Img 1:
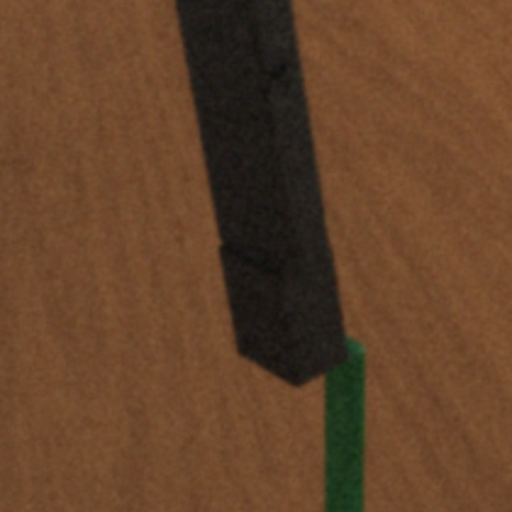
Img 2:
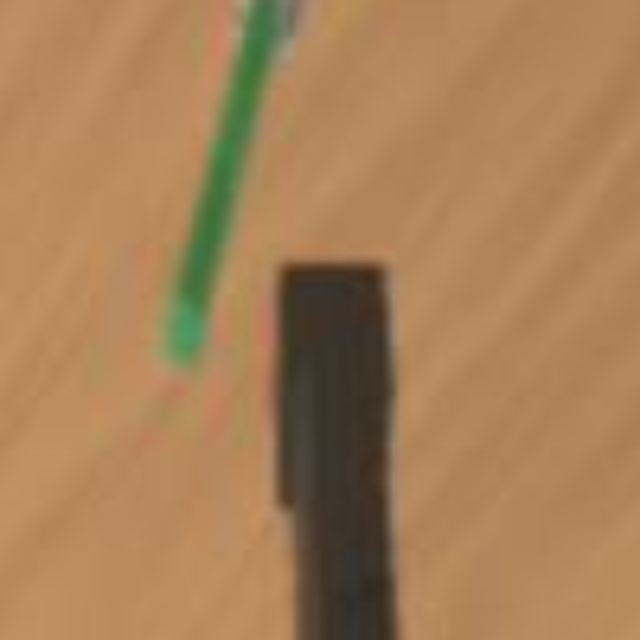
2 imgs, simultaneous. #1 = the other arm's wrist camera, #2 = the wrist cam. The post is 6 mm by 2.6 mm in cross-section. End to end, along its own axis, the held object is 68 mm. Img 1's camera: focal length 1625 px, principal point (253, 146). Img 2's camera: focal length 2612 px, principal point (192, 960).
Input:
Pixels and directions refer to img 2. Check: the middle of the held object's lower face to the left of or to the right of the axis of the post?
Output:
Right

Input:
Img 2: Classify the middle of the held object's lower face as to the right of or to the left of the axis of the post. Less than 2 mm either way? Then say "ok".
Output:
Right
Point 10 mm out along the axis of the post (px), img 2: (159, 418)
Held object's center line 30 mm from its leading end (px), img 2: (343, 617)
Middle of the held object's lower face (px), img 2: (328, 325)
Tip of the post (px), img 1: (344, 340)

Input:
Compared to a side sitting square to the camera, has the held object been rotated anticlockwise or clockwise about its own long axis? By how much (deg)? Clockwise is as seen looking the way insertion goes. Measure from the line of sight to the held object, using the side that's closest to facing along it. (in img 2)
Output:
Clockwise, 5°
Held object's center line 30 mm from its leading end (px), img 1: (249, 104)
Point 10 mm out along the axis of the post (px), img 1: (345, 260)
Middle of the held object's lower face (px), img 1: (293, 357)
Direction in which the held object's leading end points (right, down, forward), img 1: [0.16, 0.90, 0.41]

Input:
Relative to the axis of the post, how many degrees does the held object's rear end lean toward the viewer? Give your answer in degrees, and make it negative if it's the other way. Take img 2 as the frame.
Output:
0
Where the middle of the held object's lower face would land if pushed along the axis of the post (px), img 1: (293, 384)

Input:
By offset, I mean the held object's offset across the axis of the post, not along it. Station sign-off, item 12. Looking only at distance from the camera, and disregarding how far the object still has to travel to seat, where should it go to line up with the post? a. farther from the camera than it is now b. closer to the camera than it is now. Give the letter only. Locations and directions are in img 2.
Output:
a

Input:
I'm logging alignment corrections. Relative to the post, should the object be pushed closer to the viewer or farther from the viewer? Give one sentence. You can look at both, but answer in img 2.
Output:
It should be pushed farther from the viewer.
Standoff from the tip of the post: 3 mm
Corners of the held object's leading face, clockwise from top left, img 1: (235, 355), (289, 326), (352, 360), (297, 391)

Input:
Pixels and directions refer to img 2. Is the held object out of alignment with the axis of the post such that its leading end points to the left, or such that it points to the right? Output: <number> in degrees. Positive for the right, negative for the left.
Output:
-9
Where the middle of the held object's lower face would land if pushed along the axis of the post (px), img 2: (333, 298)
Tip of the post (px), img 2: (181, 335)
